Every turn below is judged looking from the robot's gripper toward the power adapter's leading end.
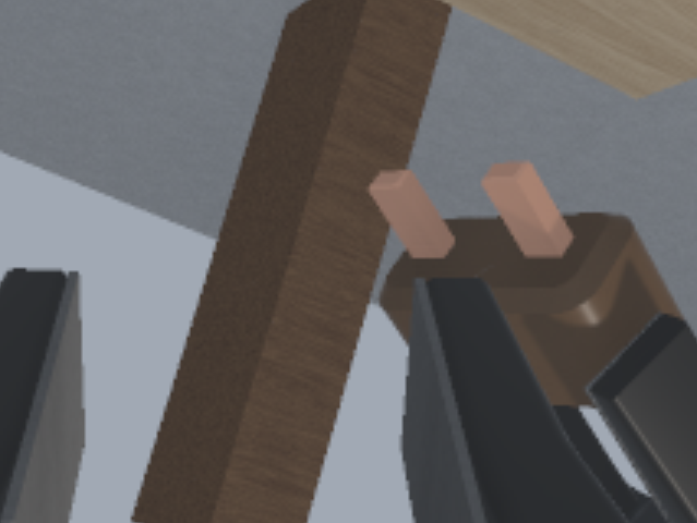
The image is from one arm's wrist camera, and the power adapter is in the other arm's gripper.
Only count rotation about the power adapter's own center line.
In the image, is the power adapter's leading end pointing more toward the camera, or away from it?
toward
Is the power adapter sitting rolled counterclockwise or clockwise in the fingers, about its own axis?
clockwise
